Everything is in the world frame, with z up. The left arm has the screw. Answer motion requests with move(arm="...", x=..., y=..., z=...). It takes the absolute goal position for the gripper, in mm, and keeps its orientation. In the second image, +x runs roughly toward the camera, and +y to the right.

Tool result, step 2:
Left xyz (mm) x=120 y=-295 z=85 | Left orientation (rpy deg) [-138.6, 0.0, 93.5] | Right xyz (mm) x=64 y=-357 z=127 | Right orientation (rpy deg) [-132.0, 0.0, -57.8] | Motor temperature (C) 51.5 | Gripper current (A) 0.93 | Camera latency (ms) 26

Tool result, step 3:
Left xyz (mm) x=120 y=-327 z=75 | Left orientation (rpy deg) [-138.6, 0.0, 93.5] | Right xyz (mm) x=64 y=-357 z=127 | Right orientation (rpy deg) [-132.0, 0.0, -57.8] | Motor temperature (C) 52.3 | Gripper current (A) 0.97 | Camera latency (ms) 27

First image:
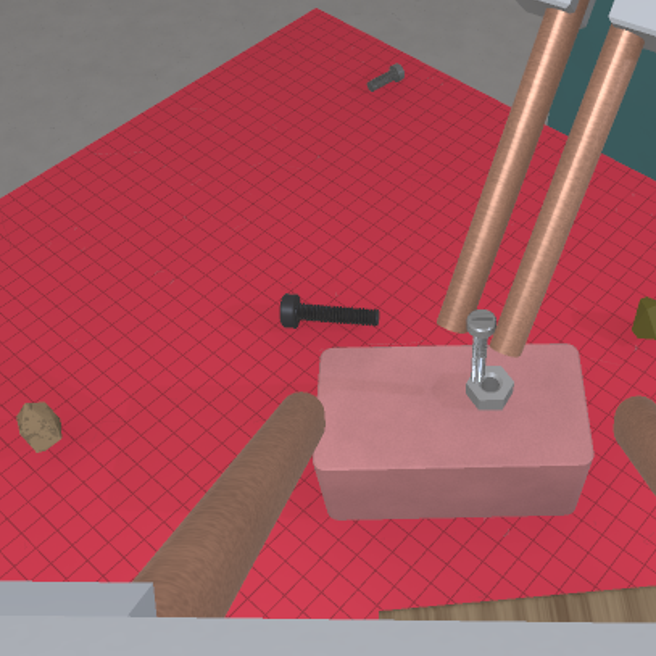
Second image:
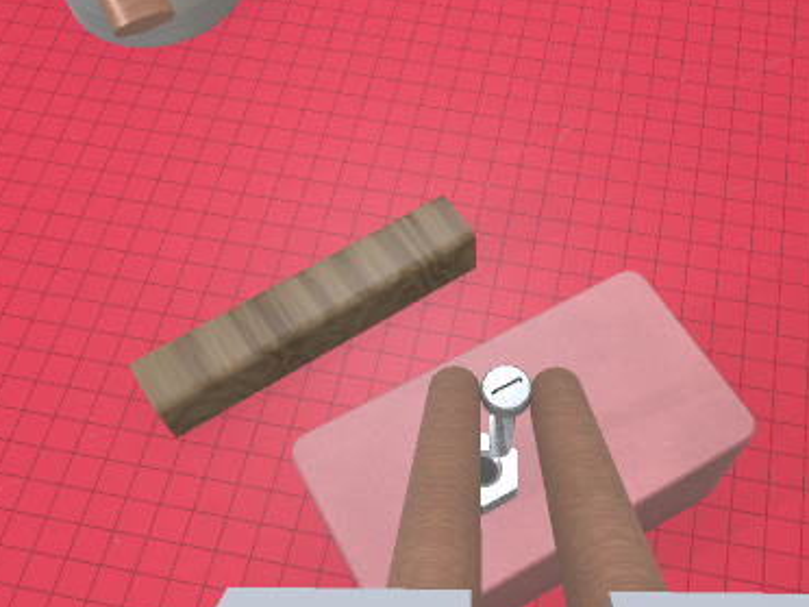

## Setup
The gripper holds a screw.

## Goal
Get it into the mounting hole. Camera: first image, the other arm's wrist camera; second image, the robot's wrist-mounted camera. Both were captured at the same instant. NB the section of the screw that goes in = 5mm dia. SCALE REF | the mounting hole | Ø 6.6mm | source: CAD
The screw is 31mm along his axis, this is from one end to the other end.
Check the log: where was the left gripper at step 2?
x=120 y=-295 z=85

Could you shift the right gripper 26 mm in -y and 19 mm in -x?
move(arm="right", x=45, y=-383, z=127)
